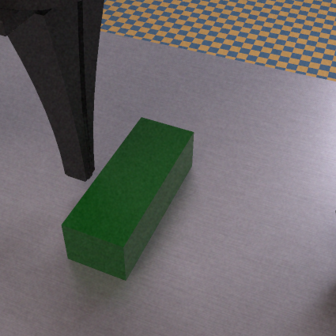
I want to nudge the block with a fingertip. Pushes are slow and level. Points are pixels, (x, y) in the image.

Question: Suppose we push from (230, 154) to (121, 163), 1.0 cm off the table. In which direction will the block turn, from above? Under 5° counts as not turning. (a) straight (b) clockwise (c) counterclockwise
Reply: c
